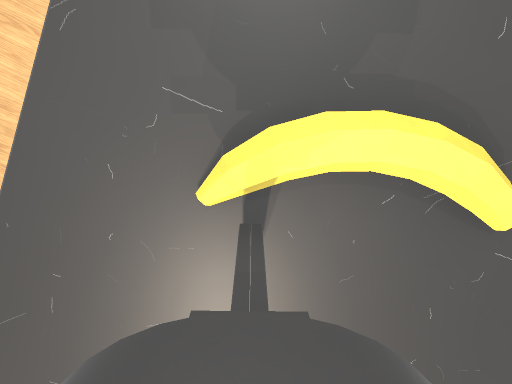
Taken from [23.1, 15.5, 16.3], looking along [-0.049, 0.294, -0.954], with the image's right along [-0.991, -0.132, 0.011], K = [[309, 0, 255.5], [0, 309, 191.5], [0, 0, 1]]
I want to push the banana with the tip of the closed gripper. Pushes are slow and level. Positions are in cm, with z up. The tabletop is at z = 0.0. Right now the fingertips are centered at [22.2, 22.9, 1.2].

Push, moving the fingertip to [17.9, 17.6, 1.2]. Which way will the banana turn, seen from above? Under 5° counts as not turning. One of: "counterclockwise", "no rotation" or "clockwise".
clockwise

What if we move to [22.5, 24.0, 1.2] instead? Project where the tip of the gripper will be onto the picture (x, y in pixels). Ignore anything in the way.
[243, 258]

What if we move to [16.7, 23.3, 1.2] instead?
[348, 259]

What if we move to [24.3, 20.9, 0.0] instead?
[218, 195]

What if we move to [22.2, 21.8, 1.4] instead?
[253, 224]

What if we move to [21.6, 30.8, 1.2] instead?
[244, 357]
